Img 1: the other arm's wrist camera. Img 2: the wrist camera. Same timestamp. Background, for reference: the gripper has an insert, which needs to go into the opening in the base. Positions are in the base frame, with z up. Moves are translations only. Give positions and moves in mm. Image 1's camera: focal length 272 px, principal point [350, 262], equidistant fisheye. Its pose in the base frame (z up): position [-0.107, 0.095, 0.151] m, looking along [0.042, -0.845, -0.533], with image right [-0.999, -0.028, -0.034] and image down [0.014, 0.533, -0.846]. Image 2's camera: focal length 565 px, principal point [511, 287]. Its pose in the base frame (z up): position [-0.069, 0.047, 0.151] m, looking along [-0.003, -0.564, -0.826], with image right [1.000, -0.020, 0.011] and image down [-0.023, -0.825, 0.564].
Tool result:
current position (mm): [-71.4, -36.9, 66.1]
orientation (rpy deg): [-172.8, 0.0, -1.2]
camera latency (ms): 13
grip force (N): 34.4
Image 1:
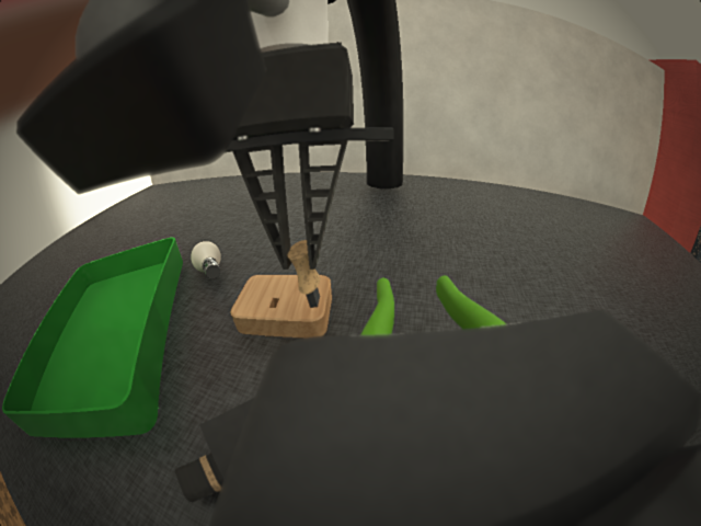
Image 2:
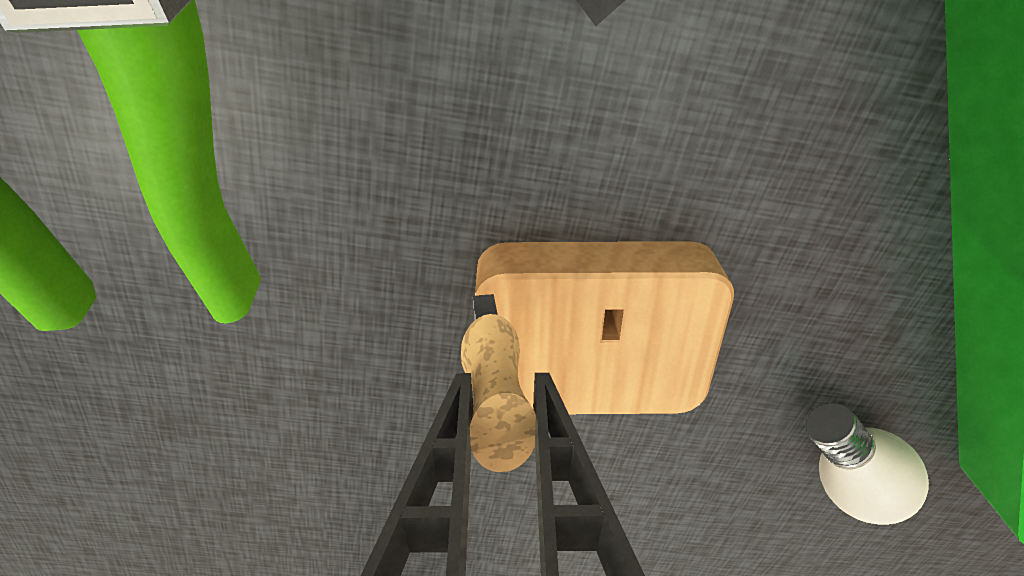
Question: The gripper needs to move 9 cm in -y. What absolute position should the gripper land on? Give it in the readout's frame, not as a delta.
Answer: [-71.4, -126.9, 66.1]
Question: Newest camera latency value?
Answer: 13 ms
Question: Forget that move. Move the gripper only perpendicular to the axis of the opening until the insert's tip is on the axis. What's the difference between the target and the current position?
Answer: [37.1, -19.1, 0.0]
